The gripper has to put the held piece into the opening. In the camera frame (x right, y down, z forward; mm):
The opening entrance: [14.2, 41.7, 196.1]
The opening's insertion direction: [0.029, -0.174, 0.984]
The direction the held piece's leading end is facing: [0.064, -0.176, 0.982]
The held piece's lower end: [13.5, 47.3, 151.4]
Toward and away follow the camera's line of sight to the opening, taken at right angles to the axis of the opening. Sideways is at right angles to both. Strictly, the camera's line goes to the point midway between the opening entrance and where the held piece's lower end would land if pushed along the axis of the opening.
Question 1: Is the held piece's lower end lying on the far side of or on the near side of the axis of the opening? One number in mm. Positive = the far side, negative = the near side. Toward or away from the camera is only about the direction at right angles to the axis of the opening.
-2
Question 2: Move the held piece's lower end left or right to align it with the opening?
Left
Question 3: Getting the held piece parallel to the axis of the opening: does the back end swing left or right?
Right
